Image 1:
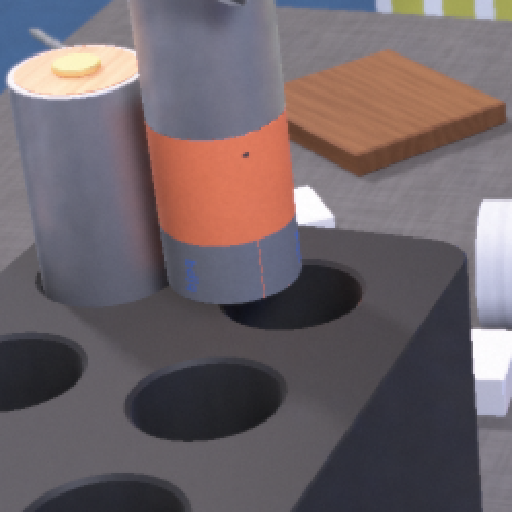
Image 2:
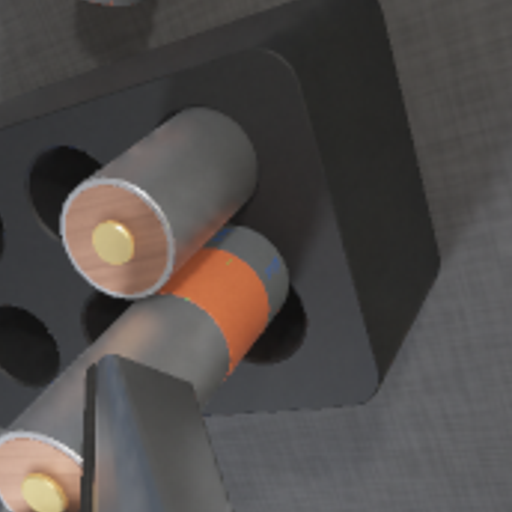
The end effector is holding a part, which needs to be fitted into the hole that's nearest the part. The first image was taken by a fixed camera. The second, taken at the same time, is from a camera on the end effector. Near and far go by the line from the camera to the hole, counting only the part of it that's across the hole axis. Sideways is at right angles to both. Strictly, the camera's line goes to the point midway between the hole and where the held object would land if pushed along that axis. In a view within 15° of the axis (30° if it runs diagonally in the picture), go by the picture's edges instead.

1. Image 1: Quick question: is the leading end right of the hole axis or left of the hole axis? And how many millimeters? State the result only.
left, 8.4 mm
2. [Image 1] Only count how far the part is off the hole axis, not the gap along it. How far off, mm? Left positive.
8.4 mm
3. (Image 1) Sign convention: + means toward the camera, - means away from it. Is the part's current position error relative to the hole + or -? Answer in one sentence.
The error is -.
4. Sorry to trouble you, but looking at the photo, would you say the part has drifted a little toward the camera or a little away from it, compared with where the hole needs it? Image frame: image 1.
away
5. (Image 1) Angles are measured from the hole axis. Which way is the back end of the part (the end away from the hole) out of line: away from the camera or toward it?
Toward it
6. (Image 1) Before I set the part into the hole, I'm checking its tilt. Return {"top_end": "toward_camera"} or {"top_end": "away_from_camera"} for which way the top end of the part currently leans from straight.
{"top_end": "toward_camera"}
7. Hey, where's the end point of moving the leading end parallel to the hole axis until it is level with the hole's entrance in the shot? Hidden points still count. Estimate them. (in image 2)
(242, 270)
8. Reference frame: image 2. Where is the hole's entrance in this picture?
(252, 315)
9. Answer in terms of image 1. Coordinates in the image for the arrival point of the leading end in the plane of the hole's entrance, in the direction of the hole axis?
(236, 283)
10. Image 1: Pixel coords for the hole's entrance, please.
(292, 293)
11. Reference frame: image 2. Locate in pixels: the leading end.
(238, 274)
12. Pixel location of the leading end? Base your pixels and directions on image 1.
(235, 272)
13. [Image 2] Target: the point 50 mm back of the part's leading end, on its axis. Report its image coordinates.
(114, 415)
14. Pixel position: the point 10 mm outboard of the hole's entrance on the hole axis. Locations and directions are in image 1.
(286, 236)
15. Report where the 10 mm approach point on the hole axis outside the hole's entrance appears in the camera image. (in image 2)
(233, 339)
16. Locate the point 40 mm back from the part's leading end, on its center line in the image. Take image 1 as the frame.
(206, 36)
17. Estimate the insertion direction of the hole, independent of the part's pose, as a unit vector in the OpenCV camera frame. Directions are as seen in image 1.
[0.03, 0.88, 0.48]
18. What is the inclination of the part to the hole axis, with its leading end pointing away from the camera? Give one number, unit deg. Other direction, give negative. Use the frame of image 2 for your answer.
-2
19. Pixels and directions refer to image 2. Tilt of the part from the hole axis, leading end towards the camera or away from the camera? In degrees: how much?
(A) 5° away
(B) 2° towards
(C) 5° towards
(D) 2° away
B
